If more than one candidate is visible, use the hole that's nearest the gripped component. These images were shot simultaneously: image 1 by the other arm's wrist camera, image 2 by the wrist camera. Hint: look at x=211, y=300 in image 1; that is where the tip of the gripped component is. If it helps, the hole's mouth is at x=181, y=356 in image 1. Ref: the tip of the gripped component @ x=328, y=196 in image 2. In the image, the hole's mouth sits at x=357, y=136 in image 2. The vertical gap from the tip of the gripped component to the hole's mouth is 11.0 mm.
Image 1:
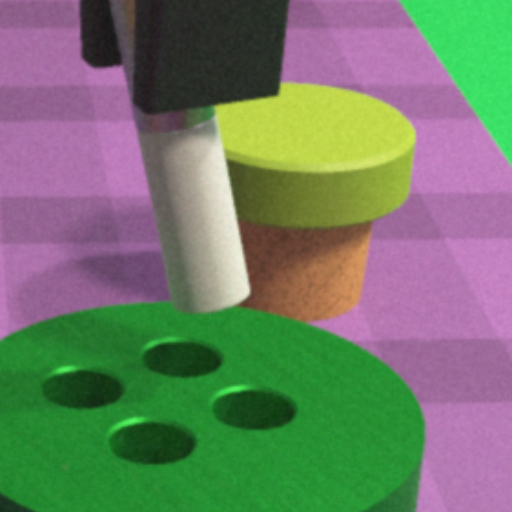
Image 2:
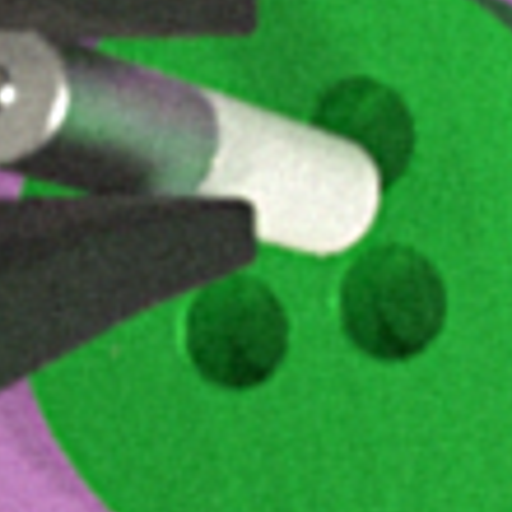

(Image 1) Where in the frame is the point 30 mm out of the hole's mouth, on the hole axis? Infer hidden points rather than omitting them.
x=191, y=154
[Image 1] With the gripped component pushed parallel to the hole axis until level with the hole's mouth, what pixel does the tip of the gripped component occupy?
x=207, y=372
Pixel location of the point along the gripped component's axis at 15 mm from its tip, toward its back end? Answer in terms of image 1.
x=190, y=194
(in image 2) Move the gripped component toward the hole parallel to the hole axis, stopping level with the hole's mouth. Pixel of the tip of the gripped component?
x=372, y=191
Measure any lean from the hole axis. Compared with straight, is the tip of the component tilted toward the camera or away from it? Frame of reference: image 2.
The tip is tilted 9° toward the camera.
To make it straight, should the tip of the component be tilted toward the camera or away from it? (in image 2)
The tip should be tilted 9° away from the camera.
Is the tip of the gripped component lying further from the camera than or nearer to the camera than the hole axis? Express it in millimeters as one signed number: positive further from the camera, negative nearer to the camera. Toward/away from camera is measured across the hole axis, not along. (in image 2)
-1
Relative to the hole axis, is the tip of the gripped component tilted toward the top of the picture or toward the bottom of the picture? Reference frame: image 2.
down
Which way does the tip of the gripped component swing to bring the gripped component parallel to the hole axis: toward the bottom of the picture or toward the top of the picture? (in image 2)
up
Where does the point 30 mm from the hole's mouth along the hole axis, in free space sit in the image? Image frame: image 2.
x=221, y=141
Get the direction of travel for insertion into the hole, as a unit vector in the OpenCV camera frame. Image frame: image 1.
[-0.03, 0.86, 0.51]
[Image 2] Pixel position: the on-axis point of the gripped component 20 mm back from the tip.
x=200, y=156
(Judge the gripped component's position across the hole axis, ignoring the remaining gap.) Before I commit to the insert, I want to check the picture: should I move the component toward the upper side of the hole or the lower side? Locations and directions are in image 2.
Move it toward the upper side in the picture.
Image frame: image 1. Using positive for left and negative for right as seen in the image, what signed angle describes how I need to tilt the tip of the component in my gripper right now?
14°
